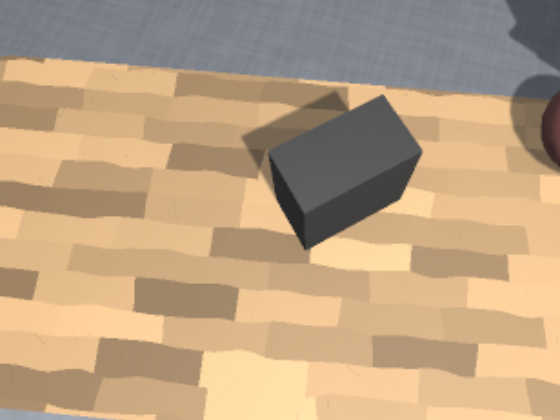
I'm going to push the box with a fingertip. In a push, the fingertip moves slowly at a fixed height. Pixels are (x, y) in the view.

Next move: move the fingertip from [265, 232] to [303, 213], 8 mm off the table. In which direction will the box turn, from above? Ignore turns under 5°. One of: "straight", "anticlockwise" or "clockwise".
straight
